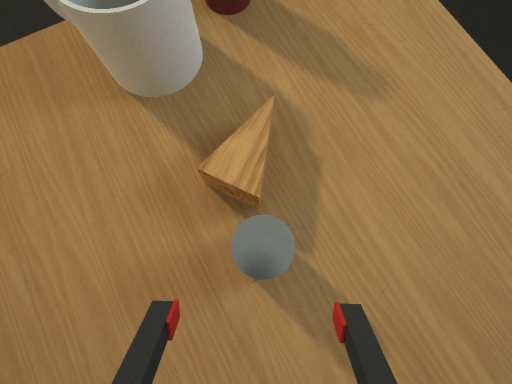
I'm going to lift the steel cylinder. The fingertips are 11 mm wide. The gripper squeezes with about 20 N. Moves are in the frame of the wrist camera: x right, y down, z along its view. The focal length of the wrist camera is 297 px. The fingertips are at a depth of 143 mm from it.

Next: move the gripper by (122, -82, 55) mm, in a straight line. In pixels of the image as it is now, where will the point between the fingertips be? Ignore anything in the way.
(439, 153)

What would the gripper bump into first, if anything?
The steel cylinder

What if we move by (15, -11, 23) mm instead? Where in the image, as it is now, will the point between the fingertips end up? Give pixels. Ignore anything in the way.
(282, 273)

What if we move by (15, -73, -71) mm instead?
(318, 123)

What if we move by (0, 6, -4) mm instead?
(256, 326)

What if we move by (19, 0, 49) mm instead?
(285, 279)
